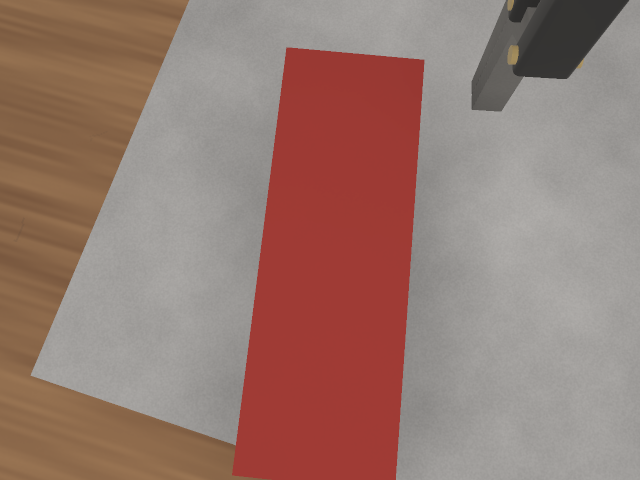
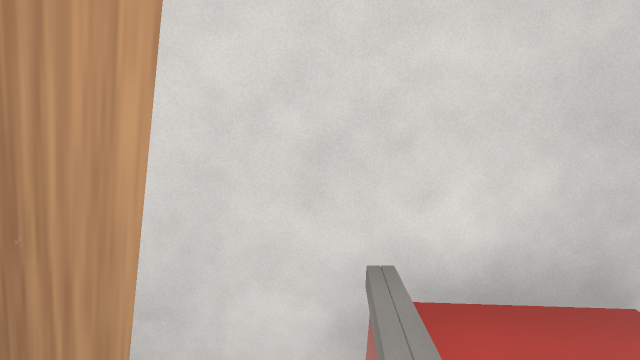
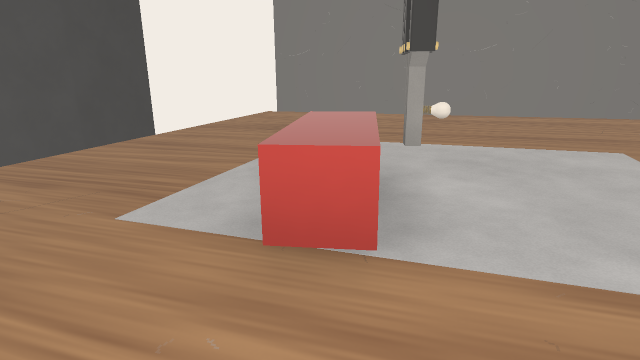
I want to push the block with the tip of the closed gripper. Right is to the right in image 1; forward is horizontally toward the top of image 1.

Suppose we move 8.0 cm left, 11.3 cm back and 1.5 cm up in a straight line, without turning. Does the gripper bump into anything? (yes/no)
yes
